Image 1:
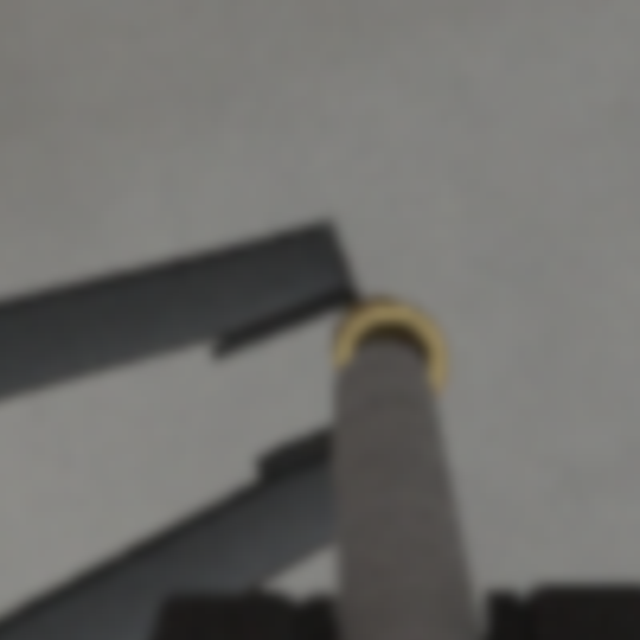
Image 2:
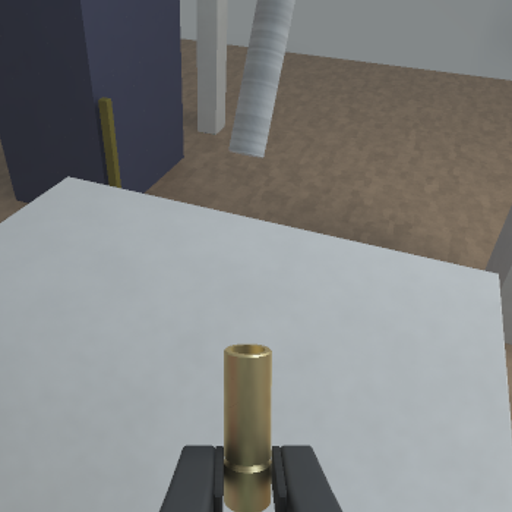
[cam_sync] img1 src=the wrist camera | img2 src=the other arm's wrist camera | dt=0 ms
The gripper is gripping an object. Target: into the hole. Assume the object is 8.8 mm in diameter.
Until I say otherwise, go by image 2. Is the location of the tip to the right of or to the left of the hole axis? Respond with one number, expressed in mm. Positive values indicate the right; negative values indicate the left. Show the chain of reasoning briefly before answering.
Tip at [246, 154], hole at [247, 349]
Gap along the axis ≈ 49.4 mm
Pushed straight in, it lands at [245, 351]
Its miss has a component of 2.1 px to the left
Scale that way ≈ 3.9 px/mm
Offset = 2.1 / 3.9 = 0.5 mm
=> -0.5
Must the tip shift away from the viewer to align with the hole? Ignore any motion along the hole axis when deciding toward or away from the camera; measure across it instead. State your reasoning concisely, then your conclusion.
Tip at [246, 154], hole at [247, 349]
Gap along the axis ≈ 49.4 mm
Pushed straight in, it lands at [245, 351]
Its miss has a component of 2.3 px toward the viewer
Scale that way ≈ 1.01 px/mm
Offset = 2.3 / 1.01 = 2.3 mm
=> Yes
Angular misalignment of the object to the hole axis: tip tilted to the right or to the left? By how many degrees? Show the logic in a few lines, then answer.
Tip at [246, 154]
30 mm back along its center line: [270, 26]
If it were straight, that would be at [246, 27]
The difference has a component of 24.4 px to the right
At about 4.19 px/mm, that's 24.4 / 4.19 = 5.8 mm
Its back end leans asin(5.8 / 30) = 11° that way, so its tip points to the left
=> Left, 11°
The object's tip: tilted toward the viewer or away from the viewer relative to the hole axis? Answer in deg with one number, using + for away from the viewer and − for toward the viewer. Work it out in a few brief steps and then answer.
If it were straight, the object would be seen about 97° from end-on
It's seen about 93° from end-on
Its back end leans 97 - 93 = 4° toward the viewer, so its tip points away from the viewer
=> 4
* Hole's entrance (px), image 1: [391, 361]
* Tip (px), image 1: [383, 392]
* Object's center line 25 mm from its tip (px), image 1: [393, 485]
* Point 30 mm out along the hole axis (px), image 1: [401, 376]
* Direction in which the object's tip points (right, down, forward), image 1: [0.00, -0.01, 1.00]
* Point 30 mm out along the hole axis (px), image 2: [248, 233]
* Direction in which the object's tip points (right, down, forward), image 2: [-0.19, 0.97, 0.16]
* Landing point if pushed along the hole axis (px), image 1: [369, 363]
